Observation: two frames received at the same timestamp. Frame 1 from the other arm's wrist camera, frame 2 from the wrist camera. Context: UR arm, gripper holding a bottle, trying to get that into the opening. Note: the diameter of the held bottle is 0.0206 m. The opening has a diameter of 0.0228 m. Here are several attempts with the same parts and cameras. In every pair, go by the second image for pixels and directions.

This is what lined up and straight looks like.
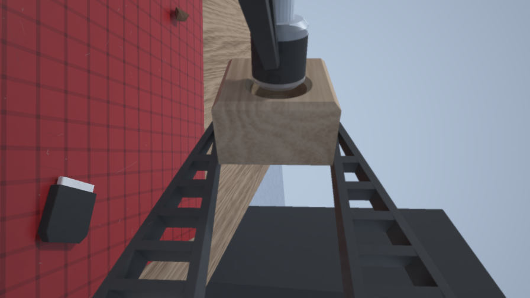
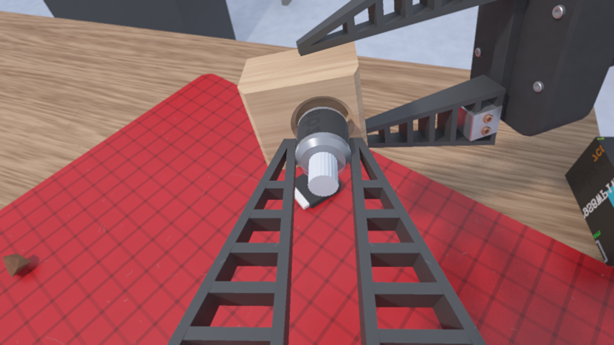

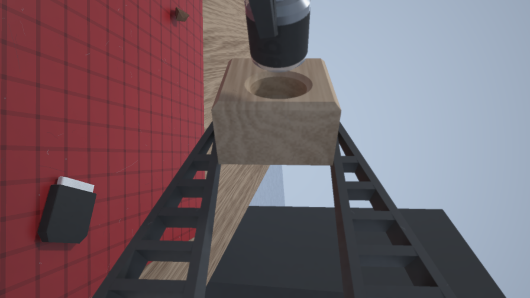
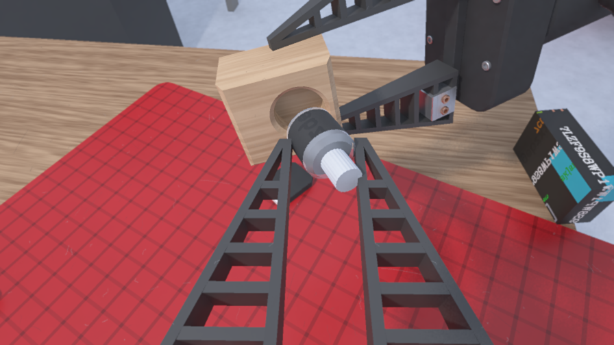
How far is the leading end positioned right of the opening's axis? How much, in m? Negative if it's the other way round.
0.0022
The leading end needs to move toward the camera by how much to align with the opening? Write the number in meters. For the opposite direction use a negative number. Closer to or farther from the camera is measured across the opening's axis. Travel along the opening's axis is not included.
-0.0002
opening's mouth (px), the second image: (300, 114)

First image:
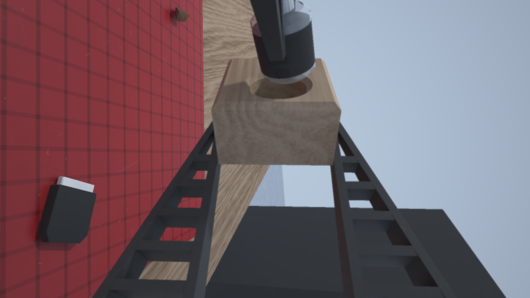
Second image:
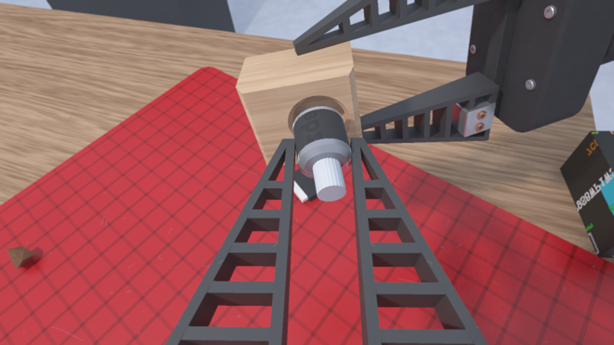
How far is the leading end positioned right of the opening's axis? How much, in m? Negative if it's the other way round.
-0.0007
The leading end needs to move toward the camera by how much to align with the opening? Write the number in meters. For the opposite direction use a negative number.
-0.0039
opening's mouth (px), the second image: (319, 122)

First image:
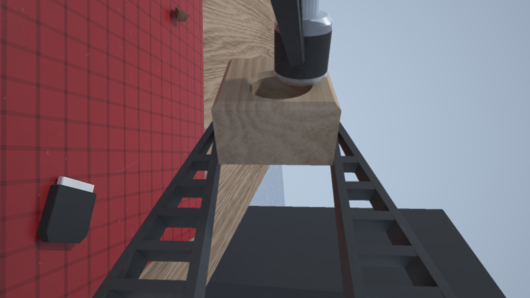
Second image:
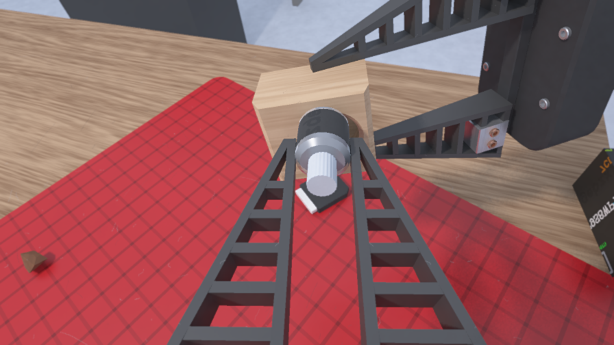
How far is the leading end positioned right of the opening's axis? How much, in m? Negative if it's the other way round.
-0.0039
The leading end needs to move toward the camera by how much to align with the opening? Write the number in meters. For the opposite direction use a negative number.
-0.0080
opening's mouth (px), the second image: (332, 138)

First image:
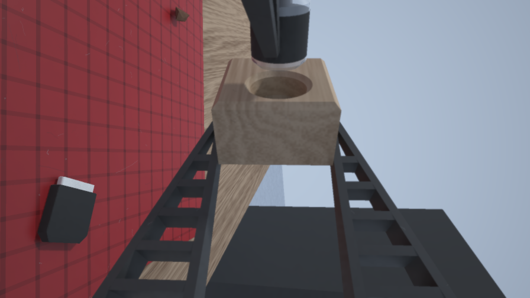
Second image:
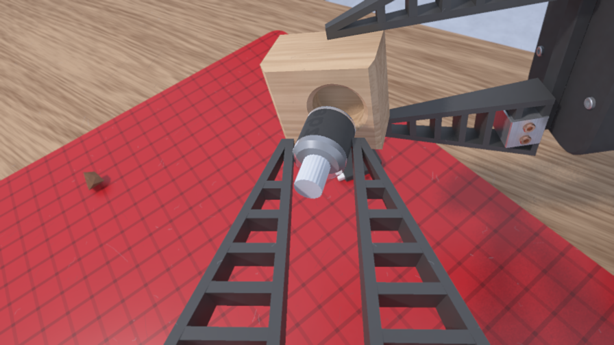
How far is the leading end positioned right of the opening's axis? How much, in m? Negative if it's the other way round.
0.0000
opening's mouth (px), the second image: (336, 110)

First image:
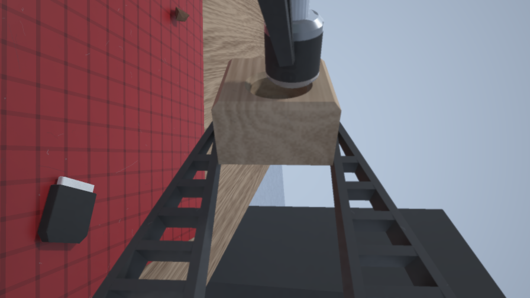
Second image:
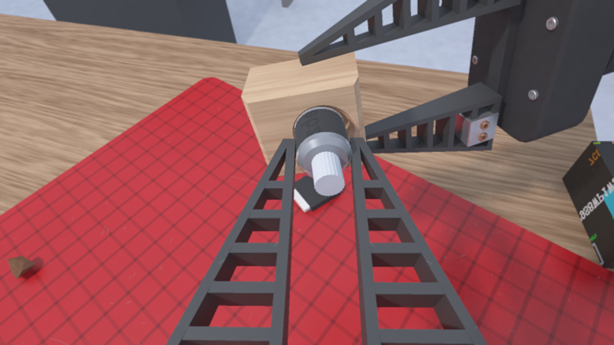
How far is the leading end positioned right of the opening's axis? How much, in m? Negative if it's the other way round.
-0.0020
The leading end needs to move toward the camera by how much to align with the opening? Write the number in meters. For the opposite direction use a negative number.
-0.0050
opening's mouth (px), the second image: (323, 132)
